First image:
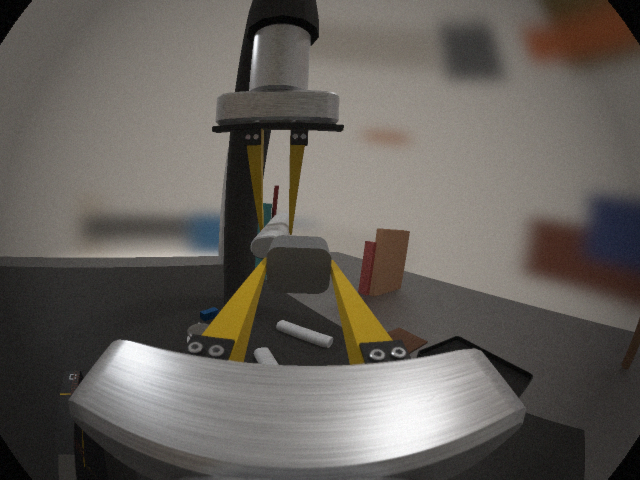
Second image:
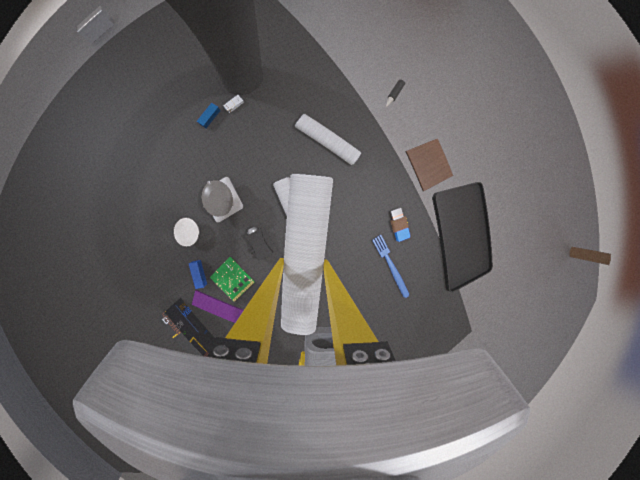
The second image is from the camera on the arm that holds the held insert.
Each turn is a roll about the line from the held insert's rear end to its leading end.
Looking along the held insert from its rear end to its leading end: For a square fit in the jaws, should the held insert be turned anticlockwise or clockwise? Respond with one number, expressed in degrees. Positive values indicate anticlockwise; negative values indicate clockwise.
+9
